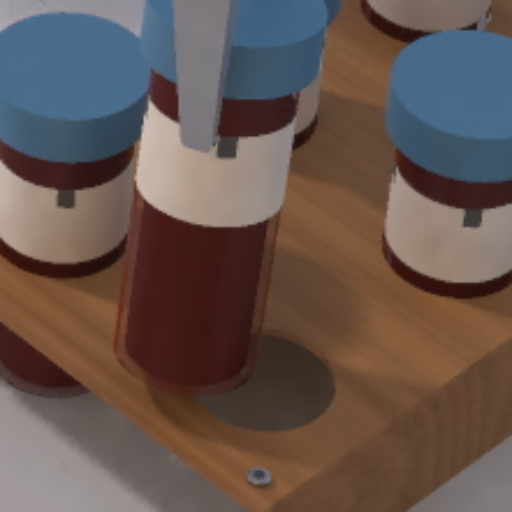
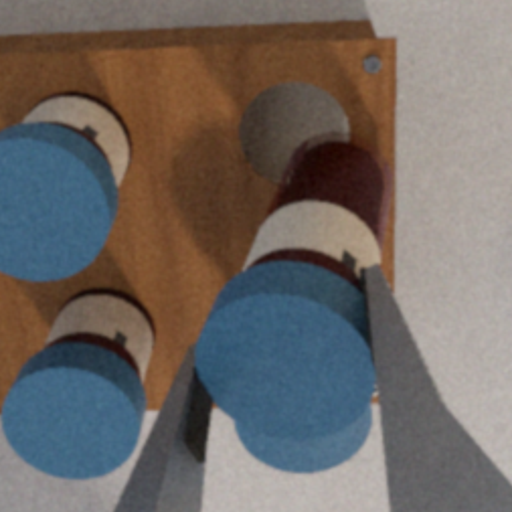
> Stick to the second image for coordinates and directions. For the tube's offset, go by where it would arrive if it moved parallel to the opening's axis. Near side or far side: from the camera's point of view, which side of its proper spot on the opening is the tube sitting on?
Far side
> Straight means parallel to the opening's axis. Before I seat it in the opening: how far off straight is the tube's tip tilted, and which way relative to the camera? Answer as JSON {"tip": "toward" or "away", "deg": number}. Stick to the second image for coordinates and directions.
{"tip": "toward", "deg": 4}
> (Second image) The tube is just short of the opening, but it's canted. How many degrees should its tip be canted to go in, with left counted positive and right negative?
+10°
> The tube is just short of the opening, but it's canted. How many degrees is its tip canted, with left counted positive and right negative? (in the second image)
-10°
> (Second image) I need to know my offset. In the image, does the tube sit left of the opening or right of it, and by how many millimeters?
Right of it, 10.0 mm
